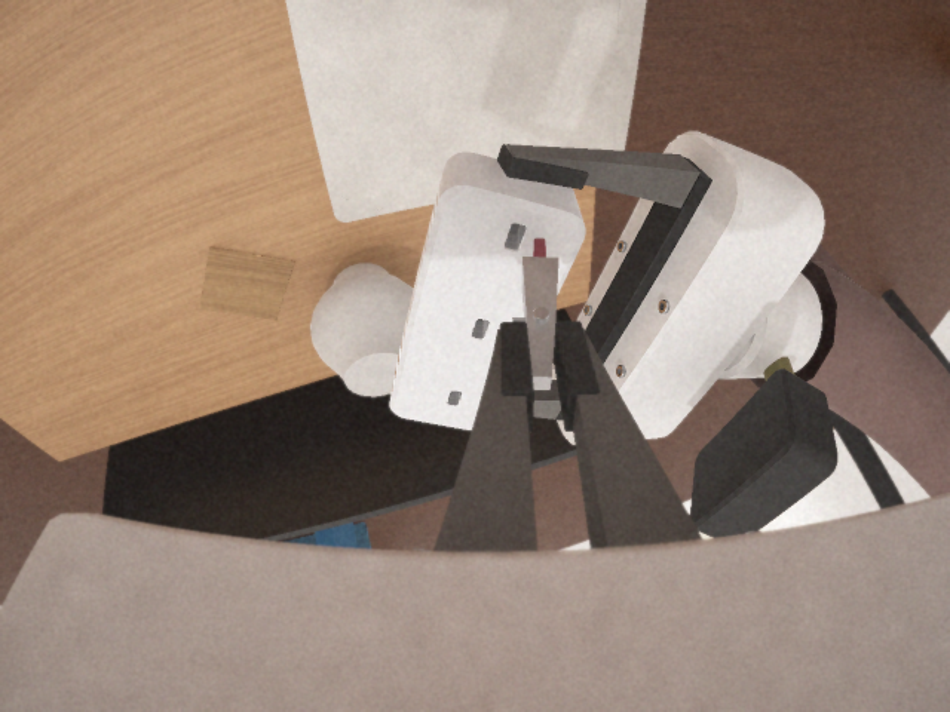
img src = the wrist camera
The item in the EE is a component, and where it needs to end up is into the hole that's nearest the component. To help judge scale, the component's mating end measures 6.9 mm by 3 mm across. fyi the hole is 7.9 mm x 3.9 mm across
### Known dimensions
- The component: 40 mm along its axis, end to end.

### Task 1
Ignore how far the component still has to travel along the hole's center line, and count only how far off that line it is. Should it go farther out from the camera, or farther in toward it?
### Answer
Farther in toward the camera, 1.6 mm.
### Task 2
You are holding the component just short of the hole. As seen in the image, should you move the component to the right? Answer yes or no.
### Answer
No
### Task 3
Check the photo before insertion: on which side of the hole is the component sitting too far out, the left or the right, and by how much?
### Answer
The right, 5.8 mm
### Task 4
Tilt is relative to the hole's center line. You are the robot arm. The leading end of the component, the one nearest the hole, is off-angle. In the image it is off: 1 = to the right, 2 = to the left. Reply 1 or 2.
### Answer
1
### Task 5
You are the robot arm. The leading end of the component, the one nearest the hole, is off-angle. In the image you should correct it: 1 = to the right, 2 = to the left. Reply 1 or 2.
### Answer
2
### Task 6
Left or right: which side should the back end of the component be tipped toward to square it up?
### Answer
Right
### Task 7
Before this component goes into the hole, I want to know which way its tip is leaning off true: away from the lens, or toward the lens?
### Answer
Toward the lens
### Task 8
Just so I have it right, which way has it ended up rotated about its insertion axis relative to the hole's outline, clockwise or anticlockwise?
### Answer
Anticlockwise
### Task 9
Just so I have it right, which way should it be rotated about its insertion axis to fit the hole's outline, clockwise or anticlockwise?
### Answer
Clockwise
